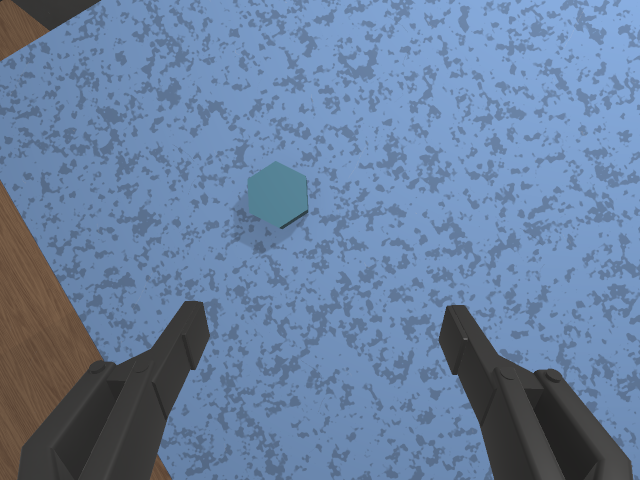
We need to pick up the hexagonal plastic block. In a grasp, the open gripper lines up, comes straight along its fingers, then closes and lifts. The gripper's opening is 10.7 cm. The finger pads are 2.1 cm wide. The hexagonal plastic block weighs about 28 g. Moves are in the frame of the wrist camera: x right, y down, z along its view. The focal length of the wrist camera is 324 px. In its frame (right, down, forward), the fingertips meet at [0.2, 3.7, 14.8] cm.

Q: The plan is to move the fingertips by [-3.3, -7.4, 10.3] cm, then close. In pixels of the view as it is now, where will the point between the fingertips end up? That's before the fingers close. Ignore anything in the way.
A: [278, 192]

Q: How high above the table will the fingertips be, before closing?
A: 1.1 cm

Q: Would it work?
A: Yes.

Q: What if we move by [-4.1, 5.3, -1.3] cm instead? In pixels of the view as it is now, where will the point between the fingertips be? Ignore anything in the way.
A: [224, 457]

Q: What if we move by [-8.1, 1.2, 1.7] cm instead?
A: [163, 336]

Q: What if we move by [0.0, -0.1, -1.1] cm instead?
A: [324, 326]

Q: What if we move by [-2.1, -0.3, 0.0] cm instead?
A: [277, 315]
